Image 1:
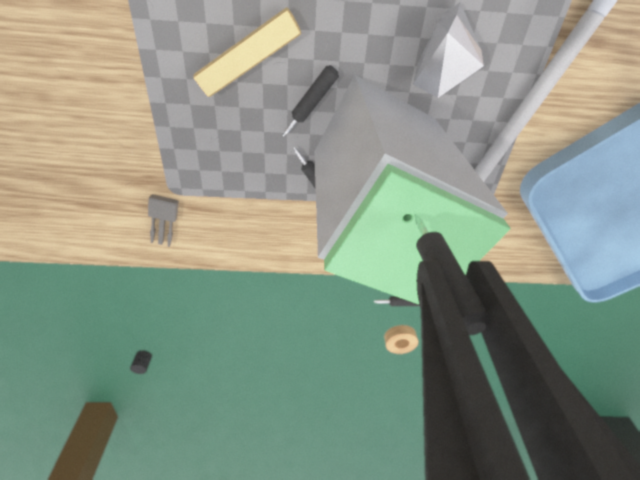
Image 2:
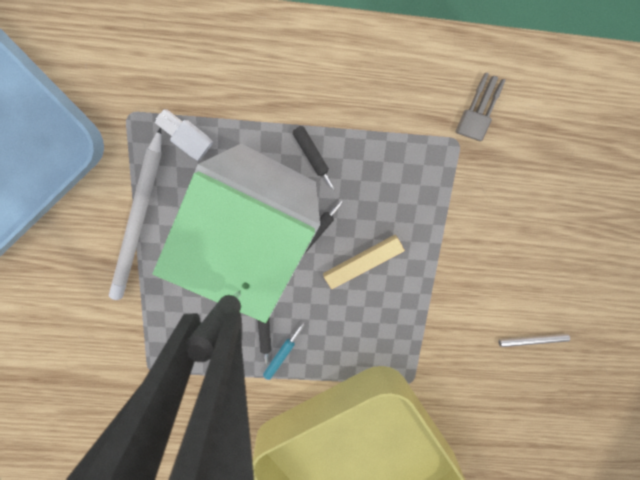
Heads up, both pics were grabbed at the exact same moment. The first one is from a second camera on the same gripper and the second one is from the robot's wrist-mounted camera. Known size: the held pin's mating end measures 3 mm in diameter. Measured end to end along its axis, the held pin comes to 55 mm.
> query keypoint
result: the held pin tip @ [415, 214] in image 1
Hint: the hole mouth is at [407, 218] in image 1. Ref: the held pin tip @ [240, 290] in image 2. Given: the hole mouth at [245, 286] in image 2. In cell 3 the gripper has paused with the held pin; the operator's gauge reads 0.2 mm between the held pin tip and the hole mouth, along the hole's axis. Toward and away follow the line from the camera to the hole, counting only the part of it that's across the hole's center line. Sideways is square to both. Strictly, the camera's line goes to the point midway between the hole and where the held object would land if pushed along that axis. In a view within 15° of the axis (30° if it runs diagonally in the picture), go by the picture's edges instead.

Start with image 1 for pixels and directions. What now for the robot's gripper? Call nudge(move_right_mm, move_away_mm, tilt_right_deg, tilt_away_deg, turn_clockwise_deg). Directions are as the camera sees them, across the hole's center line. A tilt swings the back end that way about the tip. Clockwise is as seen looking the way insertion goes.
nudge(-3.2, 0.7, -4, -6, 0)
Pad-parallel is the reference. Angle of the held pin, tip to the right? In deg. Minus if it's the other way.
-8
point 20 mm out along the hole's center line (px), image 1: [419, 250]
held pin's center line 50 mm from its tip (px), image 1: [468, 316]
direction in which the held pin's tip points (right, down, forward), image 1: [-0.12, -0.65, 0.75]
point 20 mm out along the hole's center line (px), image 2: [238, 307]
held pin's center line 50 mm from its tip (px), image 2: [201, 345]
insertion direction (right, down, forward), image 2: [-0.03, -0.33, 0.94]
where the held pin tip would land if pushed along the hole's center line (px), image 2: [240, 290]
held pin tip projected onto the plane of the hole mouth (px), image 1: [415, 214]
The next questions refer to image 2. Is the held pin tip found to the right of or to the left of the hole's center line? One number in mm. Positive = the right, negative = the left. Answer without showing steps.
-1.7
